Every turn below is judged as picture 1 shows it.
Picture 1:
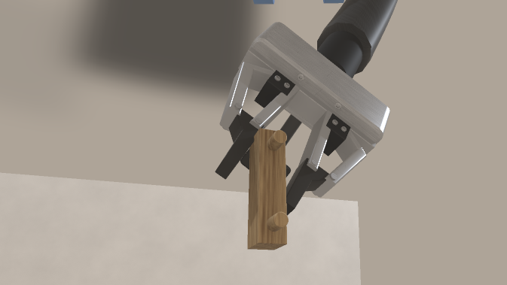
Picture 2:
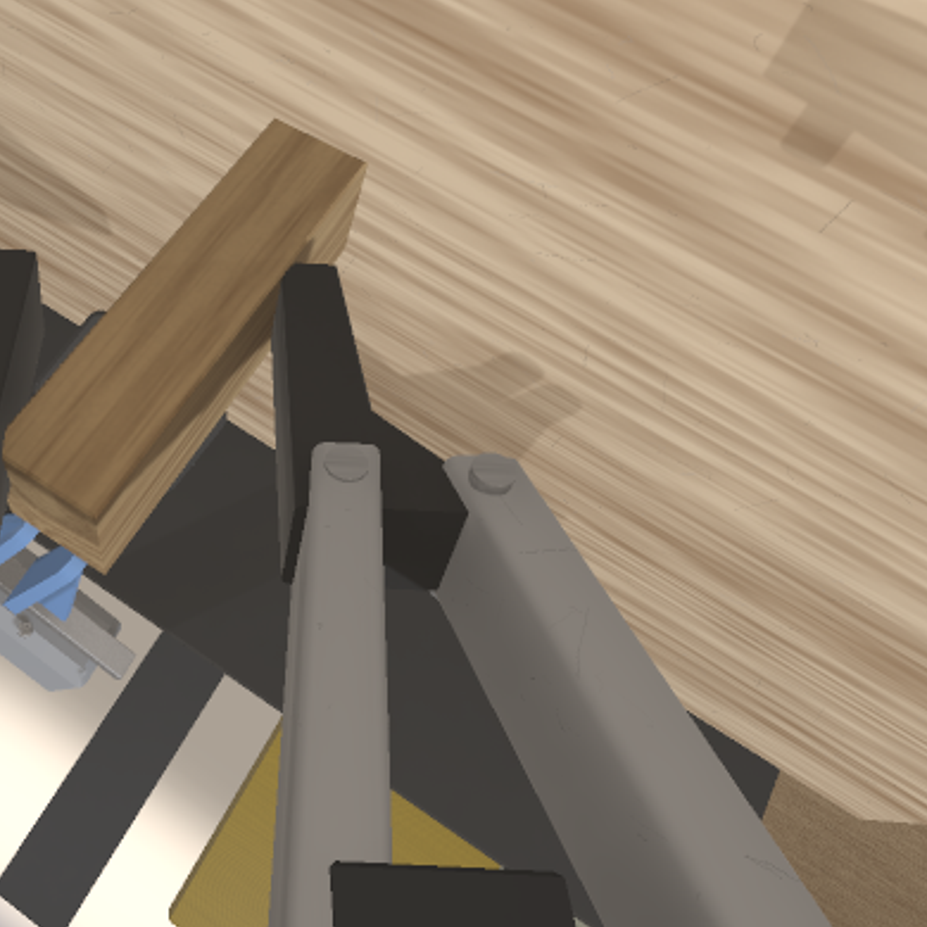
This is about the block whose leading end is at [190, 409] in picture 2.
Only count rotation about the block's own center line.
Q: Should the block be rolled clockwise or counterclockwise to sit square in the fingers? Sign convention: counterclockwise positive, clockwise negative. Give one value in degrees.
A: -31

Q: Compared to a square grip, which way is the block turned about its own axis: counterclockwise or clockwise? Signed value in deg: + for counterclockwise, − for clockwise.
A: 31
